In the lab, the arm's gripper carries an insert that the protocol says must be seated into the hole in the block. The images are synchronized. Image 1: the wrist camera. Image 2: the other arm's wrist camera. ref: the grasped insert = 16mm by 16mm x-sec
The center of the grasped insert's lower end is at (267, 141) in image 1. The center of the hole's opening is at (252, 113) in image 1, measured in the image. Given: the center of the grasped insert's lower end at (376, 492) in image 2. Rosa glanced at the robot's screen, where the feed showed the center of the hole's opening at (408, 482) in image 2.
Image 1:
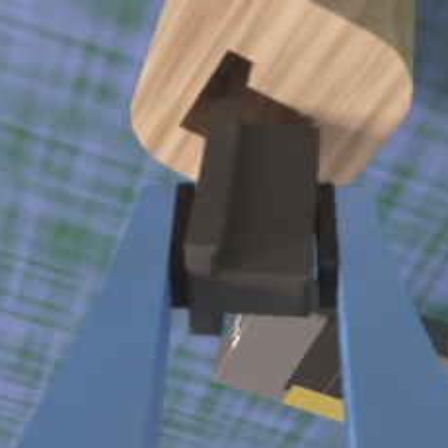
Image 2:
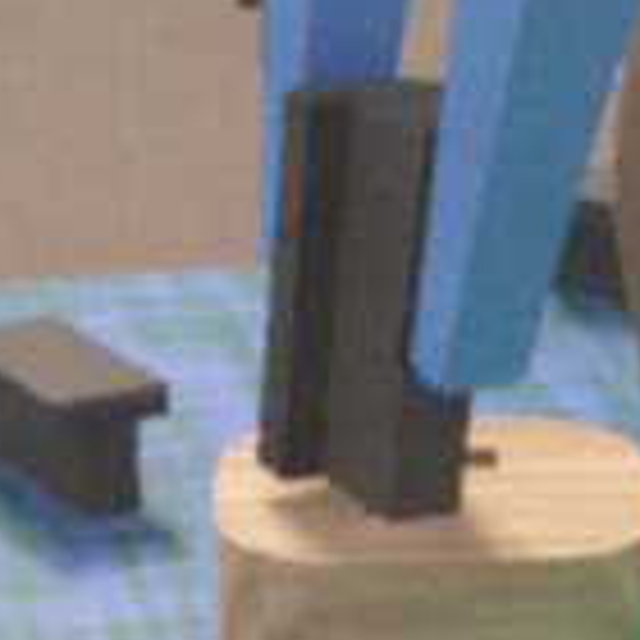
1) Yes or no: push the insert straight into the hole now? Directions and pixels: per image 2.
No. Swing the insert's rear end 5° left, pivoting on its tip. Turn it 29° clockwise, as seen from its rear end. Move the insert 2.8 mm right and 4.4 mm away from the camera. Then guide it straight in.
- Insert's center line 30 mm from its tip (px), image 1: (251, 272)
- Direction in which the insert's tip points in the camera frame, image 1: [0.07, -0.62, 0.78]
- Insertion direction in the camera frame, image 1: [0.11, -0.68, 0.73]
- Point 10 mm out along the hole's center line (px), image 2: (408, 375)
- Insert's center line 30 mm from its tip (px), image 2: (408, 159)
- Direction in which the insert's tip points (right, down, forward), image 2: [-0.08, 0.90, 0.43]
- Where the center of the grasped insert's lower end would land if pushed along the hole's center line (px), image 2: (376, 499)
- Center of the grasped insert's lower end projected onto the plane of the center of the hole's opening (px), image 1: (268, 138)

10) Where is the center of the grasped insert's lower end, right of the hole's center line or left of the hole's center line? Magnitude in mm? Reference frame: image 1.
Right, 3.0 mm

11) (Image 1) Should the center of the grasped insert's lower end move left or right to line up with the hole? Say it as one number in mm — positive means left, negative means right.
+3.0
